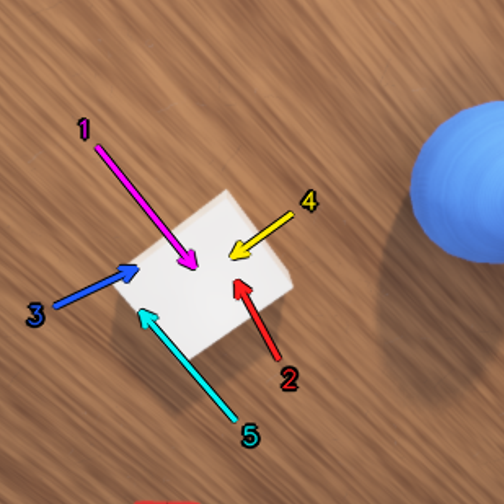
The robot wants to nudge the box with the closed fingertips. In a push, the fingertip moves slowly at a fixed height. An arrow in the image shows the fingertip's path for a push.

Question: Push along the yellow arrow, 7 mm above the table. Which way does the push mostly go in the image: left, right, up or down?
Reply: left

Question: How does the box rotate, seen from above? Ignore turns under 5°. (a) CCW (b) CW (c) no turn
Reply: c
